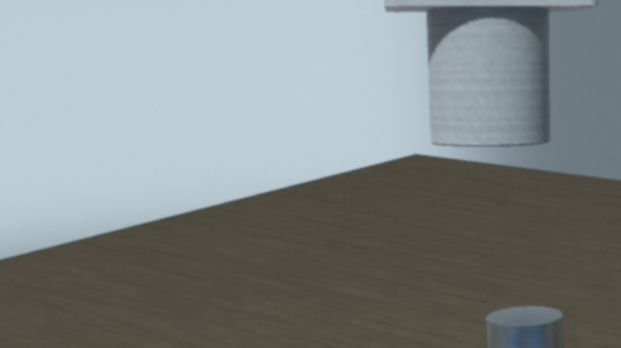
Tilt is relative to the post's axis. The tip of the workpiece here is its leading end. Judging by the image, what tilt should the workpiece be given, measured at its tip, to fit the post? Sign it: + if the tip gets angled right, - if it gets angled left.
2.2°

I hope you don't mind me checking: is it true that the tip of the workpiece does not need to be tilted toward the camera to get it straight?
Yes

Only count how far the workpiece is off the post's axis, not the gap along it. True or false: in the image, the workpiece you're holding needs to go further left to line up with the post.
False

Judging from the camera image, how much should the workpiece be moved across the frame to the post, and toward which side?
3.3 mm toward the right

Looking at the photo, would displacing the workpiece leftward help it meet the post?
No
